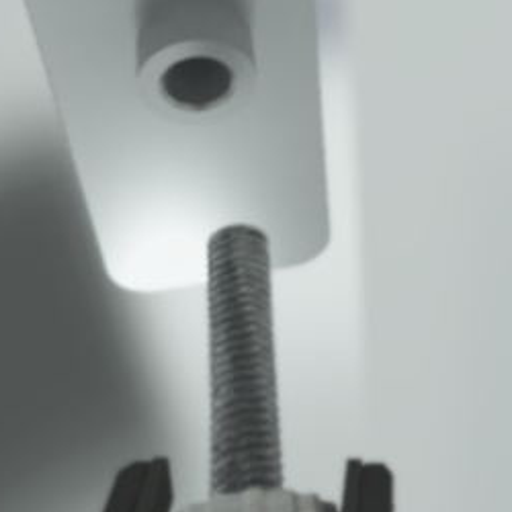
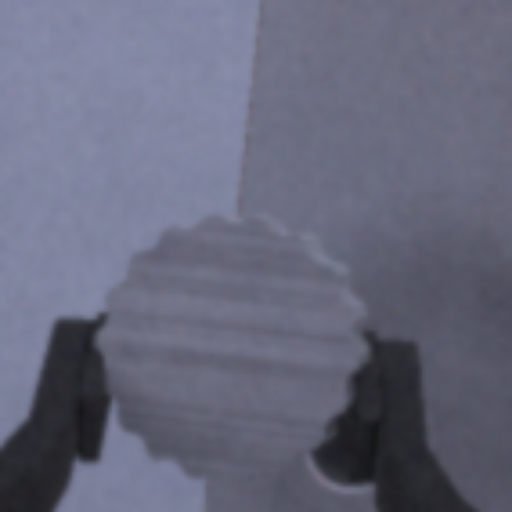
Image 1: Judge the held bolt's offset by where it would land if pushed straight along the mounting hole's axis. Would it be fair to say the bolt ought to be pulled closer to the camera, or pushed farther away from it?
pulled
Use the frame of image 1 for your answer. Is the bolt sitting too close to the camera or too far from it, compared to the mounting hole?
Too far
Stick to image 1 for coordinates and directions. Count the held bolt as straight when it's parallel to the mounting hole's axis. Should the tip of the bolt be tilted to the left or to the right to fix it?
The tip should be tilted to the left.
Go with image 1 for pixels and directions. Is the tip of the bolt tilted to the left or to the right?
The tip is tilted to the right.
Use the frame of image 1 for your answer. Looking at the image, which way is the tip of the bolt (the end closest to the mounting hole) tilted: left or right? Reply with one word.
right
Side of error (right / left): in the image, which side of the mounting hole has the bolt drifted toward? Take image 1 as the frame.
Right
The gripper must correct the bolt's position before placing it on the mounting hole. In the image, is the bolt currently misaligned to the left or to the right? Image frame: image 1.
To the right
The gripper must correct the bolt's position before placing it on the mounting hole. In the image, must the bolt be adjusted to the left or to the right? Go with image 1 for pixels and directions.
To the left
